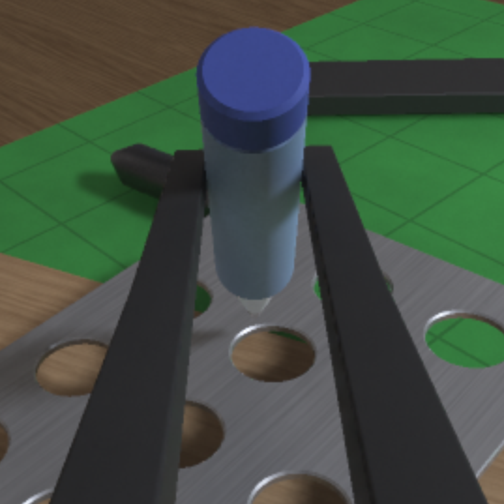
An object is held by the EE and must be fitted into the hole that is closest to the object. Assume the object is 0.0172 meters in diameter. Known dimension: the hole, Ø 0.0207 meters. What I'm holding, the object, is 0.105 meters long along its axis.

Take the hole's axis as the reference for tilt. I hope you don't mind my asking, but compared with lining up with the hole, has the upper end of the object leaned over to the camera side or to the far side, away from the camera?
Camera side

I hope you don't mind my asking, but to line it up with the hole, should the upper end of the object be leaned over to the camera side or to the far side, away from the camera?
Far side

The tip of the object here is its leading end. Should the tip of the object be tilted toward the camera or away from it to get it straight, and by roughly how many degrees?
Toward the camera, 30°

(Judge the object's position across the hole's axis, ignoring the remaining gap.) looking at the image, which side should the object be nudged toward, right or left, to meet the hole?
right

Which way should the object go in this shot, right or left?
It should go right.

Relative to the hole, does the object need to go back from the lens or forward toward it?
Forward toward the lens, 5.2 mm.

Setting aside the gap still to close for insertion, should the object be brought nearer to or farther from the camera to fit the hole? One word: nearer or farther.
nearer

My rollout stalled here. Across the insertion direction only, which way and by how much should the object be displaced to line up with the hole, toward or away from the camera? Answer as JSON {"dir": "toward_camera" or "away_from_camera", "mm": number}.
{"dir": "toward_camera", "mm": 5.2}
